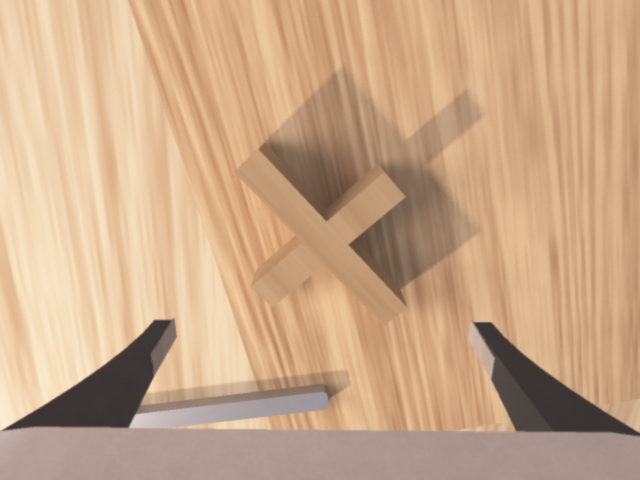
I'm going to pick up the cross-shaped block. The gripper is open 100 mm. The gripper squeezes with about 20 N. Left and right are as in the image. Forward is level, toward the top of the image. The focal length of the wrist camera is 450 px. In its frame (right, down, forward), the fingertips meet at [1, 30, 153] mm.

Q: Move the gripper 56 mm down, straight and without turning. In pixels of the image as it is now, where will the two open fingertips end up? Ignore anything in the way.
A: [214, 263] and [432, 265]

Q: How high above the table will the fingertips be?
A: 36 mm

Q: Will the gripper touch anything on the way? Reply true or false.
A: false

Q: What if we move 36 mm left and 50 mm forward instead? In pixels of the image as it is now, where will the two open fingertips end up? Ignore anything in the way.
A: [41, 183] and [369, 185]

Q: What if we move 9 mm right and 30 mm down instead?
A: [220, 290] and [468, 292]

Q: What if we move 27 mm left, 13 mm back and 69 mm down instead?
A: [167, 277] and [368, 279]

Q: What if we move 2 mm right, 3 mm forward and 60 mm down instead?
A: [219, 254] and [435, 256]

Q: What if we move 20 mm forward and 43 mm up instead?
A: [110, 348] and [534, 352]

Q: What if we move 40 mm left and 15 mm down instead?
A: [80, 306] and [348, 308]

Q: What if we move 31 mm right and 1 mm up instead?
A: [267, 329] and [563, 331]

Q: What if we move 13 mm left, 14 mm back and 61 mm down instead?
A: [191, 287] and [399, 289]
